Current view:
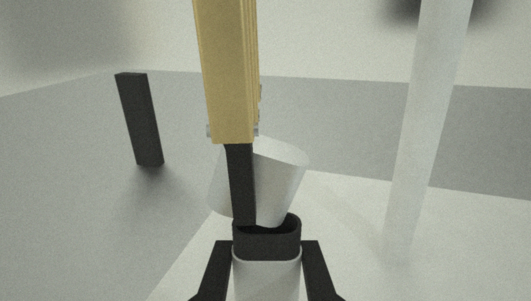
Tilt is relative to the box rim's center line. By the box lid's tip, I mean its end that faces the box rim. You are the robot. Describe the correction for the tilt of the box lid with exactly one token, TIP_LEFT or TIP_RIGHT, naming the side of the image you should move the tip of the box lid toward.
TIP_RIGHT

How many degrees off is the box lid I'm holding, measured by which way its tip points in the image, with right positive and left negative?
-19°

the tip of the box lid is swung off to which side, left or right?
left

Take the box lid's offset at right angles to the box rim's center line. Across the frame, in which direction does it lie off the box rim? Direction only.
left
